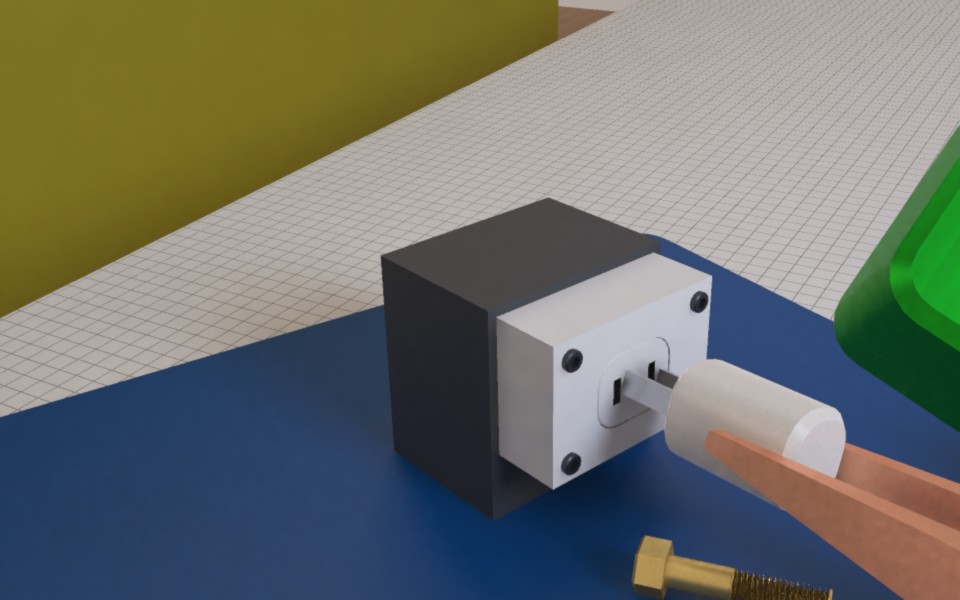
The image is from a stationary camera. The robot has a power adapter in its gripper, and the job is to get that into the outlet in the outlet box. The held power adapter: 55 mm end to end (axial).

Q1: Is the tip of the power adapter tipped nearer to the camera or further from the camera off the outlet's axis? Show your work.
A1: If it were straight, the power adapter would be seen about 55° from end-on
It's seen about 52° from end-on
Its back end leans 55 - 52 = 3° nearer to the camera, so its tip points further from the camera
=> further

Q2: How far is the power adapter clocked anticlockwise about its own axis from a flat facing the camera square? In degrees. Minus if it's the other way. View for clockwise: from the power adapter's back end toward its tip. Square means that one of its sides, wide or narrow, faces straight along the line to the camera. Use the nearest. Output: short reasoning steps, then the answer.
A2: Across its tip, its midline runs from (638, 391) to (644, 368)
Square to the camera, that would run from (636, 391) to (646, 369)
So it's rolled about 18° anticlockwise
=> 18

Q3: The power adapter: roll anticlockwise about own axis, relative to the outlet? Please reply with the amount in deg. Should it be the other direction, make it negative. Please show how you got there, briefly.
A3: Across its tip, its midline runs from (638, 391) to (644, 368)
Matched to the outlet, that would run from (641, 391) to (641, 369)
So it's rolled about 19° clockwise
=> -19

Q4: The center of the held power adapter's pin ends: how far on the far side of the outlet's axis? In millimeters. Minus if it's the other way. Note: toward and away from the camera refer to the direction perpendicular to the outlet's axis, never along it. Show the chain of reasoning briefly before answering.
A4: Tip at (641, 380), outlet at (634, 383)
Gap along the axis ≈ 0.6 mm
Pushed straight in, it lands at (639, 379)
Its miss has a component of 3.0 px further from the camera
Scale that way ≈ 2.27 px/mm
Offset = 3.0 / 2.27 = 1.3 mm
=> 1.3
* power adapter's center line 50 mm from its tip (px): (801, 455)
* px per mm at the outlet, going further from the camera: 2.3
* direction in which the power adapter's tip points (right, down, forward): [-0.61, -0.29, 0.74]
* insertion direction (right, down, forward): [-0.64, -0.33, 0.70]
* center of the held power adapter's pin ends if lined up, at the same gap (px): (636, 383)
